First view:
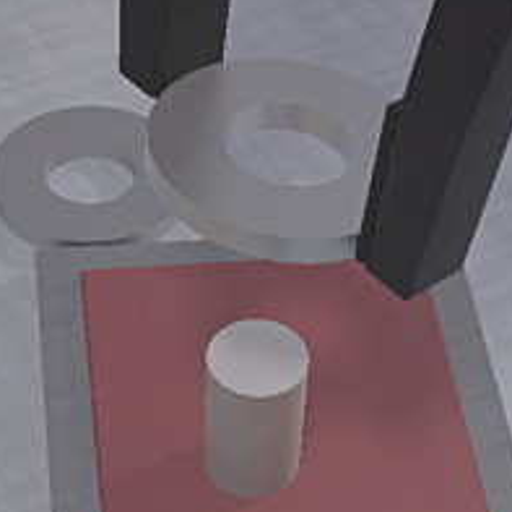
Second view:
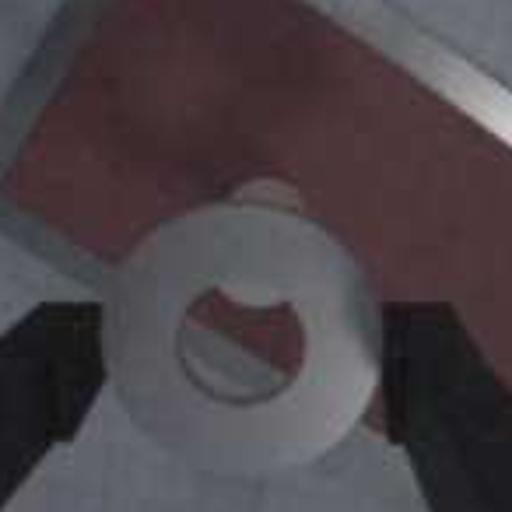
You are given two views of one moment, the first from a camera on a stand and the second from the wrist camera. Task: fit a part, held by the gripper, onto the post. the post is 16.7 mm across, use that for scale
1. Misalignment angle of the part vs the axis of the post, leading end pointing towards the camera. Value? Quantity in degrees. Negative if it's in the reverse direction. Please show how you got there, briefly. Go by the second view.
Leading end at (242, 335)
10 mm back along its center line: (237, 356)
If it were straight, that would be at (237, 363)
The difference has a component of 6.7 px closer to the camera
At about 6.5 px/mm, that's 6.7 / 6.5 = 1.0 mm
Its tail end leans asin(1.0 / 10) = 6° that way, so its leading end points farther from the camera
So: -6

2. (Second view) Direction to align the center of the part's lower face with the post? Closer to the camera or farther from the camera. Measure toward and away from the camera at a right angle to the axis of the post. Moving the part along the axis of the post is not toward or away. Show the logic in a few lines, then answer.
The second view: leading end at (242, 335), post at (257, 263)
The first view: leading end at (285, 169), post at (257, 357)
Let g be the gap along the axis, d the offset away from the second view's camera, and s the offset to the right in the second view
s ≈ 0.0 mm
In the second view it looks 10.7 mm out along the axis: 0.34 g + 0.94 d = 10.7
In the first view it looks 27.2 mm out along the axis: 0.66 g - 0.41 d - 0.63 s = 27.2
Solving: g = 39.4 mm, d = -2.9 mm
So: farther
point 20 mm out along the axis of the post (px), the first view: (262, 270)
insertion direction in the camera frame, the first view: [-0.07, 0.61, 0.79]
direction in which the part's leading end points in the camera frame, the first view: [-0.14, 0.66, 0.74]
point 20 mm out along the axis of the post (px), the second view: (248, 304)
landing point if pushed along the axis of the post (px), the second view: (259, 248)
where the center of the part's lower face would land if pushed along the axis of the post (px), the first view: (273, 350)
